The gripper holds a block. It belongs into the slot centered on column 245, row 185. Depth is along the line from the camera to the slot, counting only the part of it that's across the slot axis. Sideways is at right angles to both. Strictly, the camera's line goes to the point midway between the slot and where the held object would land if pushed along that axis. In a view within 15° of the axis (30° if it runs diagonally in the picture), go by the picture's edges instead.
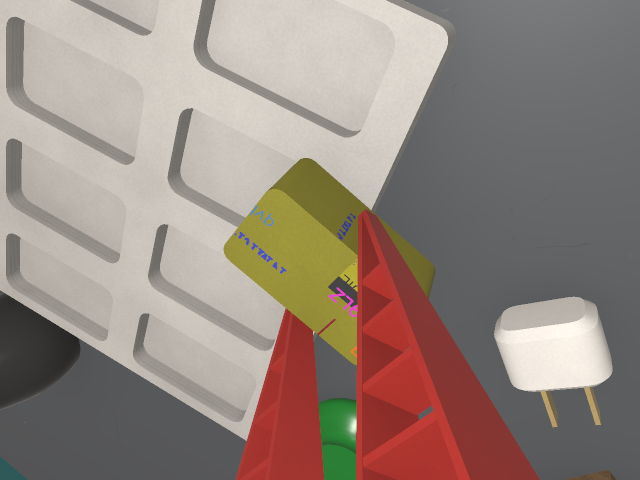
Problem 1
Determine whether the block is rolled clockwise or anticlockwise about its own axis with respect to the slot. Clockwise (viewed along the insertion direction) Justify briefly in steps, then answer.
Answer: Across its leading end, its midline runs from (278, 185) to (408, 297)
Matched to the slot, that would run from (267, 205) to (423, 280)
So it's rolled about 18° clockwise
Answer: Clockwise
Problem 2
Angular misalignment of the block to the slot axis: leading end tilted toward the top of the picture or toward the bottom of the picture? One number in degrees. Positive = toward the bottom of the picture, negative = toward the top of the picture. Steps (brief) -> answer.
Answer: Leading end at (344, 242)
20 mm back along its center line: (324, 275)
If it were straight, that would be at (320, 272)
The difference has a component of 4.9 px toward the bottom of the picture
At about 3.53 px/mm, that's 4.9 / 3.53 = 1.4 mm
Its rear end leans asin(1.4 / 20) = 4° that way, so its leading end points toward the top of the picture
Answer: -4
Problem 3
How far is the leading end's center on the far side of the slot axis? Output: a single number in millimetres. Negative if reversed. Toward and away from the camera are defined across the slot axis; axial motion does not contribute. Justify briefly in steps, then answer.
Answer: Leading end at (344, 242), slot at (245, 185)
Gap along the axis ≈ 3.5 mm
Pushed straight in, it lands at (347, 238)
Its miss has a component of 39.6 px nearer to the camera
Scale that way ≈ 2.57 px/mm
Offset = 39.6 / 2.57 = 15.4 mm
Answer: -15.4
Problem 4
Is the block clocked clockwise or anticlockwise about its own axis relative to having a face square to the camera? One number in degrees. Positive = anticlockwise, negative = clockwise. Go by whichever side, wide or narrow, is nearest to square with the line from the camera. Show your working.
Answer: Across its leading end, its midline runs from (278, 185) to (408, 297)
Square to the camera, that would run from (269, 199) to (419, 286)
So it's rolled about 12° clockwise
Answer: -12
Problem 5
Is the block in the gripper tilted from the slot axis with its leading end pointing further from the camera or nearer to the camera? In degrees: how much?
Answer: 1° further
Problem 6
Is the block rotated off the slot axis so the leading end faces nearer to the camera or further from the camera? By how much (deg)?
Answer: 1° further
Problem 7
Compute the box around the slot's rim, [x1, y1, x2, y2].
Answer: [165, 102, 339, 264]
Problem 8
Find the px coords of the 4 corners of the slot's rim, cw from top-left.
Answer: (182, 102), (339, 183), (306, 264), (165, 187)
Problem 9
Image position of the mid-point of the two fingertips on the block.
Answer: (332, 252)
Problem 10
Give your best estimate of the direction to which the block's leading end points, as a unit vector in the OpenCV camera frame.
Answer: [0.30, -0.47, 0.83]
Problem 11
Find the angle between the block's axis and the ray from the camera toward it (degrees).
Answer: 33
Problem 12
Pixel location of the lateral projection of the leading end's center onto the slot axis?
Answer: (240, 189)
